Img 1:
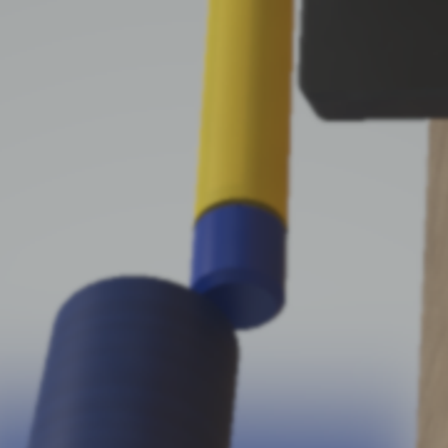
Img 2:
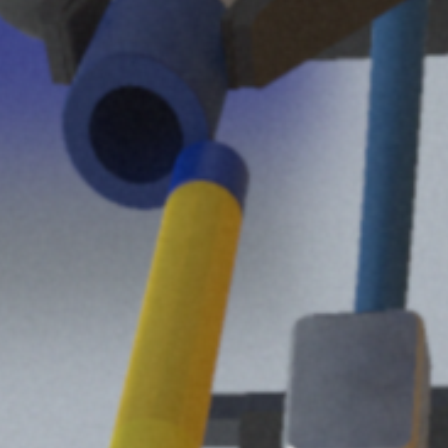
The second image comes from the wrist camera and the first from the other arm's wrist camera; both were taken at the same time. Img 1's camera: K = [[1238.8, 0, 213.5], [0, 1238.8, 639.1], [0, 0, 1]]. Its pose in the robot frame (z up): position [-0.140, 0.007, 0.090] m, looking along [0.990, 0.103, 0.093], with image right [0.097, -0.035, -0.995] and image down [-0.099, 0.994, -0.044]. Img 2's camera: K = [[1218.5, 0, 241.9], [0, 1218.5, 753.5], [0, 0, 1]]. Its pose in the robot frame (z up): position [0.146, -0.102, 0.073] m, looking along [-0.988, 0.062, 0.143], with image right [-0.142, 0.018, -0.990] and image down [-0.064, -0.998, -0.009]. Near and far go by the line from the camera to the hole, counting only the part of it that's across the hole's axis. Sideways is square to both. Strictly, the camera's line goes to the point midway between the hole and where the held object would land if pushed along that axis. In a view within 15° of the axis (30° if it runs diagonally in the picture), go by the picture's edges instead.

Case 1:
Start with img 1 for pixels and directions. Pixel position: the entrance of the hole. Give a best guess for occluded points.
(146, 345)
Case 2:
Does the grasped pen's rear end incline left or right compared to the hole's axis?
Left
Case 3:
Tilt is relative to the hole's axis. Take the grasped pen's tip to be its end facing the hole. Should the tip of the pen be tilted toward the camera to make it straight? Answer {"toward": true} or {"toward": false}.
{"toward": true}
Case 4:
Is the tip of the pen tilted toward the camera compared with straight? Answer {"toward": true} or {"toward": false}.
{"toward": false}
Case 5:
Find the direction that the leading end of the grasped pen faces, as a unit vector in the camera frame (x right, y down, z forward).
[-0.05, 0.92, -0.38]
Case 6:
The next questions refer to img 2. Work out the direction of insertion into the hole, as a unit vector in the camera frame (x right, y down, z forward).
[0.10, -0.75, 0.65]
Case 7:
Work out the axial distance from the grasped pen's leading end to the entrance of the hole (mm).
1 mm
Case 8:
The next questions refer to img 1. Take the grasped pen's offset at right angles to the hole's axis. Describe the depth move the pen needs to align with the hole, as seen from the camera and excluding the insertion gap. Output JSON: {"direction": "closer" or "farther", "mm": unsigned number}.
{"direction": "farther", "mm": 6}
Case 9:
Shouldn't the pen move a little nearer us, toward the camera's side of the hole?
No
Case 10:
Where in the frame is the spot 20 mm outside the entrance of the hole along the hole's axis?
(165, 219)
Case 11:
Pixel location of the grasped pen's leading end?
(236, 307)
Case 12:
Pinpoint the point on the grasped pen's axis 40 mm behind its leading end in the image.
(250, 22)
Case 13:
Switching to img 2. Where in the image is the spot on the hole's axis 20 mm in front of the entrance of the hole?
(109, 206)
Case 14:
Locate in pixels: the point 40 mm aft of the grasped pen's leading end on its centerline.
(170, 377)
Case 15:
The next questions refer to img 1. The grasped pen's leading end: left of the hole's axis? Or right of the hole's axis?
Right
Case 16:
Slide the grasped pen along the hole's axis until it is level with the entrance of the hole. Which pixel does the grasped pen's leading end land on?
(236, 312)
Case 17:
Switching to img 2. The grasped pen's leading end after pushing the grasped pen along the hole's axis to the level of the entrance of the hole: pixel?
(213, 169)
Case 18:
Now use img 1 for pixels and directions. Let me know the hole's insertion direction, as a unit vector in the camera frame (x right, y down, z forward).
[-0.08, 0.85, -0.52]
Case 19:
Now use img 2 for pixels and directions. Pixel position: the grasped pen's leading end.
(213, 171)
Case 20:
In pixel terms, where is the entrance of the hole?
(135, 136)
